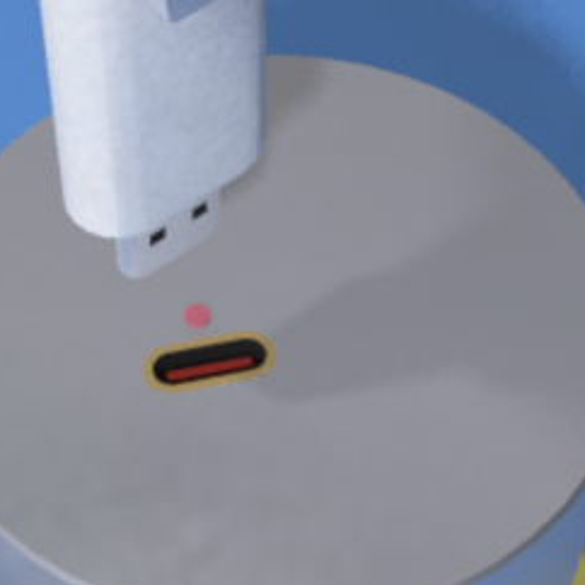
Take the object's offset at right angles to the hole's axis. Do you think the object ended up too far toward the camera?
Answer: Yes
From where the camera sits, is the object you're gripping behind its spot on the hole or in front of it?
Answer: In front
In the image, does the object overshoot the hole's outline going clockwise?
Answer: No.
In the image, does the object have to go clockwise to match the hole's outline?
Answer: Yes.
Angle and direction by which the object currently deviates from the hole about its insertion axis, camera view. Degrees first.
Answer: 26.2° counterclockwise
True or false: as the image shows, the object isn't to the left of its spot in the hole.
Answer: False
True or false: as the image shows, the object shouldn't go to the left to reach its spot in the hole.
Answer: True
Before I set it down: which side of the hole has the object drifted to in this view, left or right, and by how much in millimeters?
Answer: Left, 3 millimeters
